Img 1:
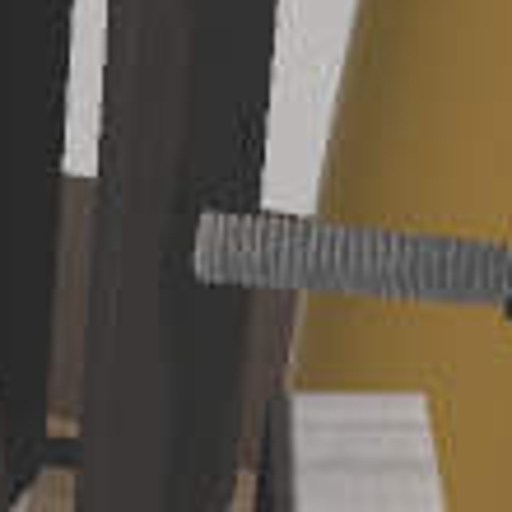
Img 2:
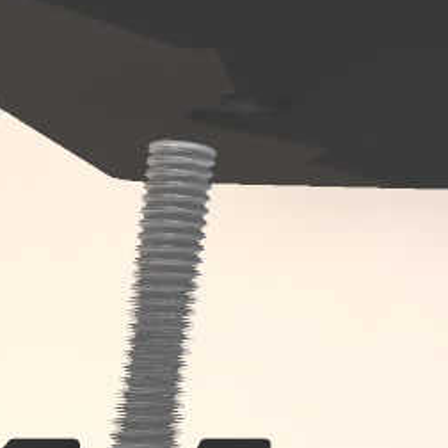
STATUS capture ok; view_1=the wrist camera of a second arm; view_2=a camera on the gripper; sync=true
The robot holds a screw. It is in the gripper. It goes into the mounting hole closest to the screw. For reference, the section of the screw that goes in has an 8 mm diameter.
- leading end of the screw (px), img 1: (201, 246)
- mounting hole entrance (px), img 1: (181, 189)
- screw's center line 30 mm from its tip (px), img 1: (477, 272)
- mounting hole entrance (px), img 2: (257, 102)
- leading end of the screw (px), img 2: (183, 147)
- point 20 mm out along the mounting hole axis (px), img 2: (246, 280)
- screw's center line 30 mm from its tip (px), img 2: (149, 411)
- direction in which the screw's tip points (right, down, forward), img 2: [0.07, -0.97, 0.23]
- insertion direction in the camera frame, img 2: [0.02, -0.98, 0.22]
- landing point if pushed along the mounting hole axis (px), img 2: (185, 110)
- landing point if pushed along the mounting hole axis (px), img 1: (162, 241)
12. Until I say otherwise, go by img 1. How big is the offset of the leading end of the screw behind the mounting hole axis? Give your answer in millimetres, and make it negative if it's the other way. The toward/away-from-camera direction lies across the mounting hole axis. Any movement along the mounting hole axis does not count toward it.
-8
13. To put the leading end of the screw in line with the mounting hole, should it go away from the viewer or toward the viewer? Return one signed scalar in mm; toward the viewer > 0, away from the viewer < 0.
-8
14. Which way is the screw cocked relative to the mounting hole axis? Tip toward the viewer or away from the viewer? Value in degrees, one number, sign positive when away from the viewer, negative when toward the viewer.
3
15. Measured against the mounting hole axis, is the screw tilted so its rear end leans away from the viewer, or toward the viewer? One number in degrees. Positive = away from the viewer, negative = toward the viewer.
-3
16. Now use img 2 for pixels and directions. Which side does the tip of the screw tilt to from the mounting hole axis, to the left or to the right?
right
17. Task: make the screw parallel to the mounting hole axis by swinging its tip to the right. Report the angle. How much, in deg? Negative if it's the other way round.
-3
